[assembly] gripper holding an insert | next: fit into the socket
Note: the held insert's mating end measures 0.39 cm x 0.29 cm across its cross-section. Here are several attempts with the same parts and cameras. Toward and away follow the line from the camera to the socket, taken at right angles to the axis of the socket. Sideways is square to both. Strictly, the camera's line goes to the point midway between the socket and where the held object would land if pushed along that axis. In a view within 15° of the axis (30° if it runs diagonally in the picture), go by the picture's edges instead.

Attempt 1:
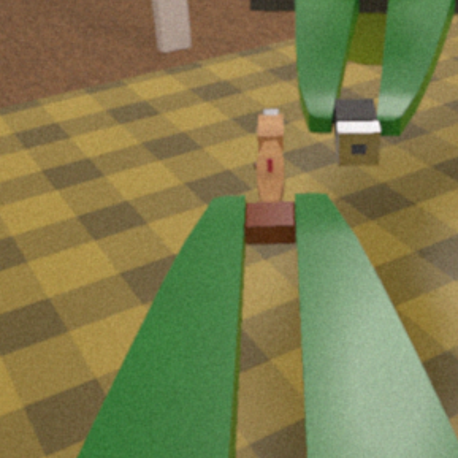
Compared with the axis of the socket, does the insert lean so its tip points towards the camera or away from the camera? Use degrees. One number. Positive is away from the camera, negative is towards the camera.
1.8
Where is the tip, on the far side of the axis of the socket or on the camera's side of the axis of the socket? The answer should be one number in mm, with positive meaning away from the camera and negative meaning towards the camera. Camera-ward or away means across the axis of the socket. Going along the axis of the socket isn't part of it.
-13.9
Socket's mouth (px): (358, 149)
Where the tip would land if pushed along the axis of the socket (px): (271, 110)

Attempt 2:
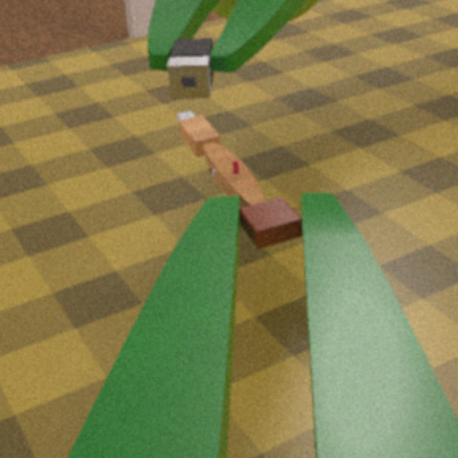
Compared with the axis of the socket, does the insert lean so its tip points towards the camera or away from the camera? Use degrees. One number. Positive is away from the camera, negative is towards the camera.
6.3
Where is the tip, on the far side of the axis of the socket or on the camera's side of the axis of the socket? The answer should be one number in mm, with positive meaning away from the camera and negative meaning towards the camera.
-1.4
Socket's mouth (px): (188, 82)
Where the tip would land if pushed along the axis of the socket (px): (192, 78)

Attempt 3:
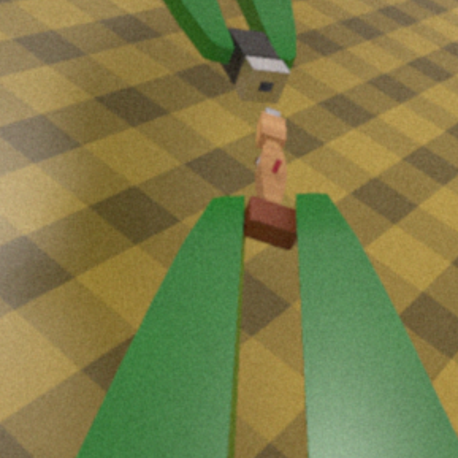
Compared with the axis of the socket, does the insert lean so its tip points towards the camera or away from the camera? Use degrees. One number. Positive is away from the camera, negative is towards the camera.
22.6
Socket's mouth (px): (265, 86)
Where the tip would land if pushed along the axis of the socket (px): (256, 89)
